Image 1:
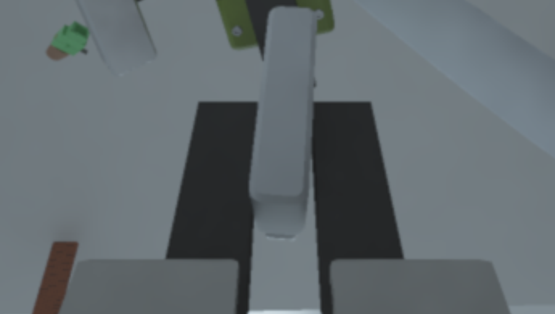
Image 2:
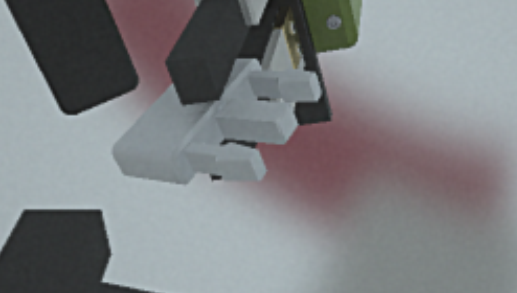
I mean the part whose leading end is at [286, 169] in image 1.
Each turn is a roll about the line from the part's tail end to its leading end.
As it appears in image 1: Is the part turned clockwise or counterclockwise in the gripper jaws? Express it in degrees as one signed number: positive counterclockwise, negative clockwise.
-4
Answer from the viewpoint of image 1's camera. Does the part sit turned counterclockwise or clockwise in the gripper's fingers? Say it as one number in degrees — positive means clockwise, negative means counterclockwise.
4
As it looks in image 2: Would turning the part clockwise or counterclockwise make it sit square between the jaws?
clockwise
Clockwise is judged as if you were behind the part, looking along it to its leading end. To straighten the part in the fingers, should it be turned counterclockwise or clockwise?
counterclockwise
